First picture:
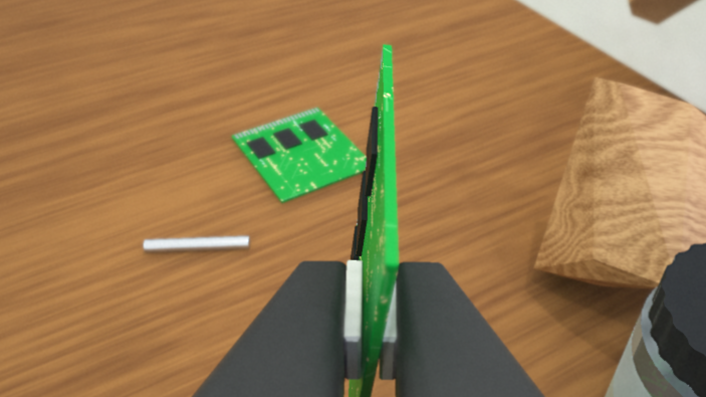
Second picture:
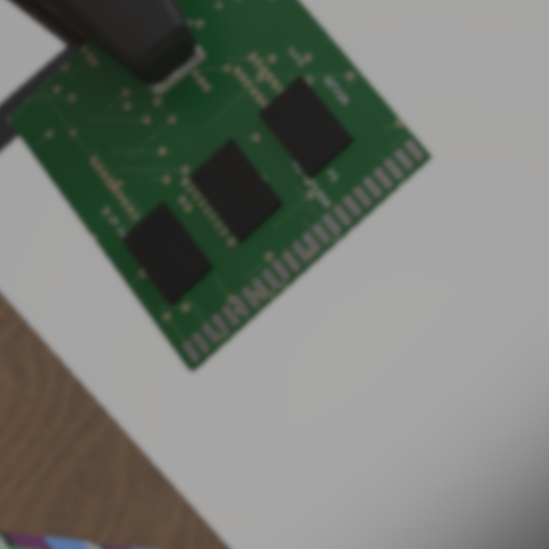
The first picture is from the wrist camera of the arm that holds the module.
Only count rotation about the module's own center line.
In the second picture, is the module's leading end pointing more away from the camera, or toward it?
Toward
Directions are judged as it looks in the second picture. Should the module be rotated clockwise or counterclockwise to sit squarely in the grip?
Clockwise
